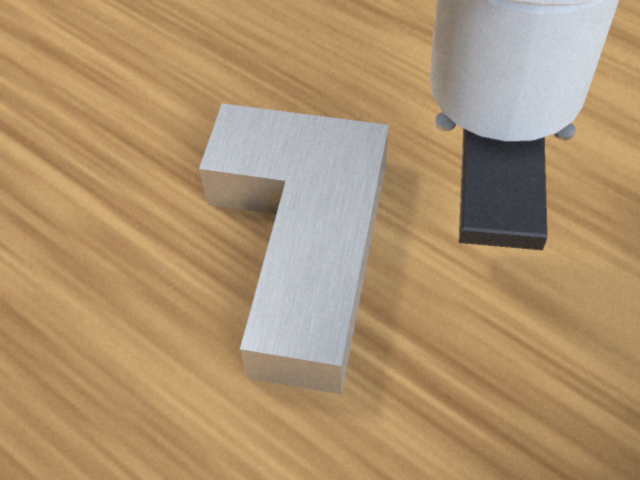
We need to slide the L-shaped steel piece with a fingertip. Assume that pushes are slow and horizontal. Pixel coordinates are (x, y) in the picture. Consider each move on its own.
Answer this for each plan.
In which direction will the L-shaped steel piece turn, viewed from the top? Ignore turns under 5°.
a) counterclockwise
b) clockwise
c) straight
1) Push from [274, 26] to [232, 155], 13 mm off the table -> a
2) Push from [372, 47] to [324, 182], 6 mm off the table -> c
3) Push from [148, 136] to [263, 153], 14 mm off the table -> b
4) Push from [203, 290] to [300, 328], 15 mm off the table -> a
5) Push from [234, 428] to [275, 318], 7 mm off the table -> c
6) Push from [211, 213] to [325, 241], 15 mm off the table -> a
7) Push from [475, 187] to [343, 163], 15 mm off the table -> a
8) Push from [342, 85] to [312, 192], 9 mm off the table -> c
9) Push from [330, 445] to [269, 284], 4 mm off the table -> b
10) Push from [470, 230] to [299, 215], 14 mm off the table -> c
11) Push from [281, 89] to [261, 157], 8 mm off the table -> a
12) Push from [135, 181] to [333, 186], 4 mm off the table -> b
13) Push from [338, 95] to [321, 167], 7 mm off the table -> c
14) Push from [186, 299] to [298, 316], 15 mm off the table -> a
